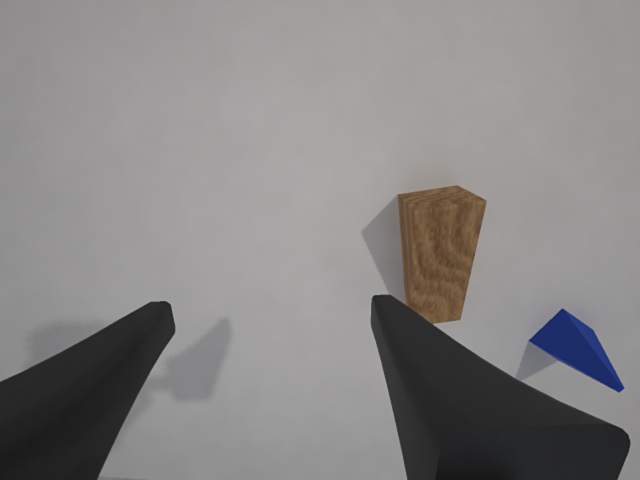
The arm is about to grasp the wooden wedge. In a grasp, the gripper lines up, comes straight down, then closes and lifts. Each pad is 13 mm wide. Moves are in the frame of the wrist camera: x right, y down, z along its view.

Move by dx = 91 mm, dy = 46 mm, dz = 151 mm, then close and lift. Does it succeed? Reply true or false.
false

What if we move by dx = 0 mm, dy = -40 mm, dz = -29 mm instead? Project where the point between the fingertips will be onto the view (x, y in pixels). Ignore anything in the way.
(255, 168)

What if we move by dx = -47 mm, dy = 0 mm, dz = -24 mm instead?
(69, 334)

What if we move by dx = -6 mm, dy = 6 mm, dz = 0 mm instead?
(254, 332)

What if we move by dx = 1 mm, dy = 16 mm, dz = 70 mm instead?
(292, 314)
